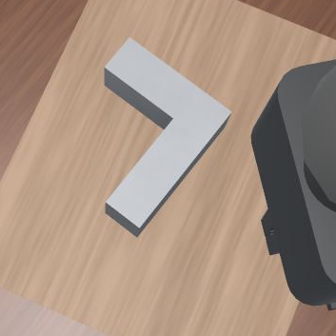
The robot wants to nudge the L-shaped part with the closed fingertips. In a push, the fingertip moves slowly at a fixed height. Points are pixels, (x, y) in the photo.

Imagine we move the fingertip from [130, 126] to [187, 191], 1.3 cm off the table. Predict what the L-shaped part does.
It slides, and turns counterclockwise by about 30° (seen from above).
